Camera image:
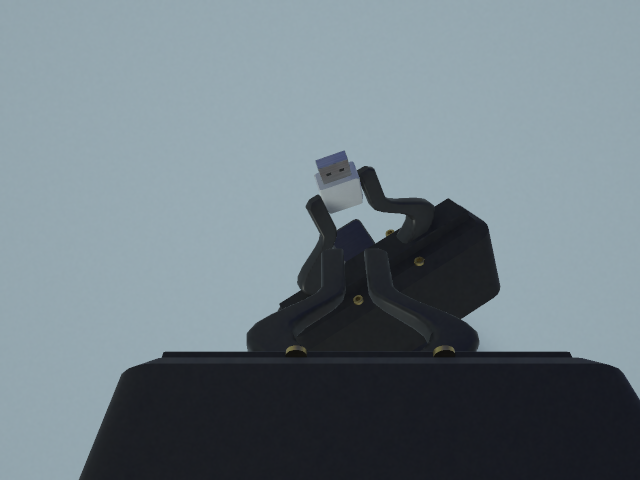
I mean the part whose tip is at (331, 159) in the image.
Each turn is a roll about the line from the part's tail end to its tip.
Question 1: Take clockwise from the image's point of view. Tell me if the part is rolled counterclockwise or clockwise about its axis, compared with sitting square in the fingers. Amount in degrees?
15.2° clockwise
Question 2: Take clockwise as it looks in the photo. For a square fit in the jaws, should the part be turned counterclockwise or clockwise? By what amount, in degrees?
15.2° counterclockwise
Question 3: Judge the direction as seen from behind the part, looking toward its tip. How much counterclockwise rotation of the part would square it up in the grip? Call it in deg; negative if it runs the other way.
-15.2
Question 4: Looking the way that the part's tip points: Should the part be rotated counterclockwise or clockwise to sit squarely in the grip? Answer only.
clockwise
